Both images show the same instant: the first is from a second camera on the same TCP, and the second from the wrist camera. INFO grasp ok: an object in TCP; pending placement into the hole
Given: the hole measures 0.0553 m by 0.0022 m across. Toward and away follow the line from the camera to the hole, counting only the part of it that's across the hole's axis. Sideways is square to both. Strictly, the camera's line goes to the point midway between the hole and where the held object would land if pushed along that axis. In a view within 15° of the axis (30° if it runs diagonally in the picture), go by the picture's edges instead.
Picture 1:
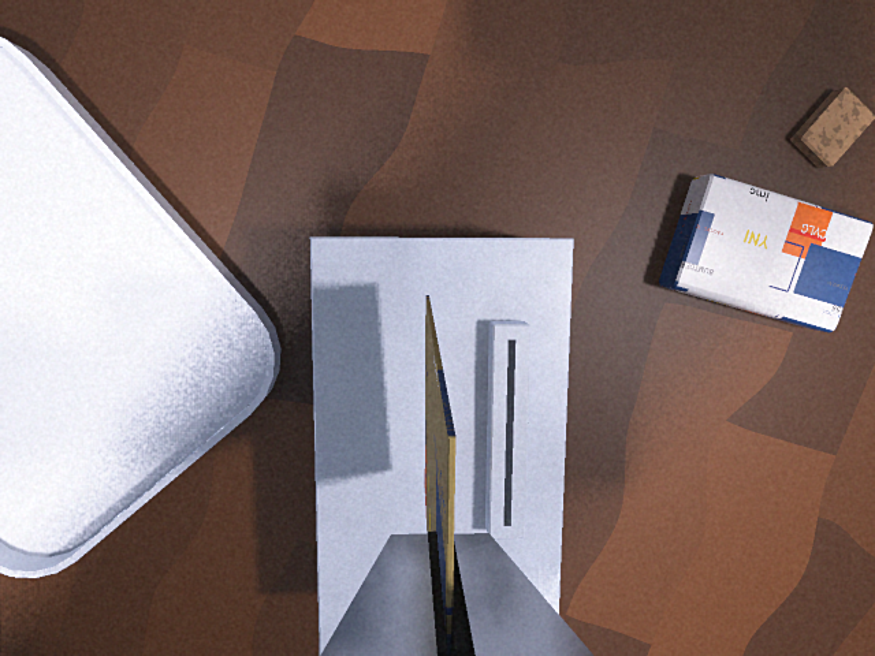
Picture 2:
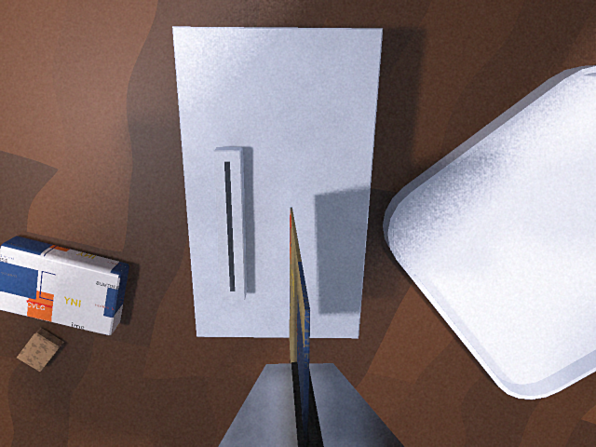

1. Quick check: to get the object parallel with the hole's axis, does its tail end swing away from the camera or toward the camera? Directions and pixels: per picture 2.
Away

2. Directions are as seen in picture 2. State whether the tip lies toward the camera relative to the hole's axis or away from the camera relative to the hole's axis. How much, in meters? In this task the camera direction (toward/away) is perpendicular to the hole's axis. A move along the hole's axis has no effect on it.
Away, 0.0099 m

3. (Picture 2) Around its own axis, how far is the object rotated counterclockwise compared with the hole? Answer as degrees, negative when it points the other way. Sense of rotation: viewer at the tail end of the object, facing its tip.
0

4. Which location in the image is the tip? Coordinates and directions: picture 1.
x=426, y=396

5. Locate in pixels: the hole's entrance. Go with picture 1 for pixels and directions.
x=509, y=434

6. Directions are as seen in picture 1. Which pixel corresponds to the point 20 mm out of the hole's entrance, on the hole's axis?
x=525, y=459

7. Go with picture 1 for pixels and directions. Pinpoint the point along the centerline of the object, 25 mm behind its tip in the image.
x=430, y=436

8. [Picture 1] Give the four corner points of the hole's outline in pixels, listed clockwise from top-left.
x=508, y=340, x=515, y=340, x=511, y=525, x=503, y=525

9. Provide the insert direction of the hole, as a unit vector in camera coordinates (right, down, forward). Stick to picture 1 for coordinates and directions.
[-0.05, -0.14, 0.99]

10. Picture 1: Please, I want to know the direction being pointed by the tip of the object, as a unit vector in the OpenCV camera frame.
[-0.02, -0.24, 0.97]

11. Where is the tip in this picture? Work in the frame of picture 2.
x=290, y=275

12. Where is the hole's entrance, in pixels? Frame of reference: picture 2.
x=229, y=230

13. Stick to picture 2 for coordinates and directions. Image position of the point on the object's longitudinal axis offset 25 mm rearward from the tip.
x=293, y=303

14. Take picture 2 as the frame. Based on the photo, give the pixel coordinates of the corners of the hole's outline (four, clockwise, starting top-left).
x=224, y=162, x=229, y=162, x=235, y=291, x=229, y=291

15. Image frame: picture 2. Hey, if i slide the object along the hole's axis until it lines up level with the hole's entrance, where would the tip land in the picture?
x=290, y=263

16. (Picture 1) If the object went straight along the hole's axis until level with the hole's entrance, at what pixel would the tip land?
x=424, y=386

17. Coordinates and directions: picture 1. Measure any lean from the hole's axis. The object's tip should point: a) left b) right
a

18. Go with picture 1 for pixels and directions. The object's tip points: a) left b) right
b
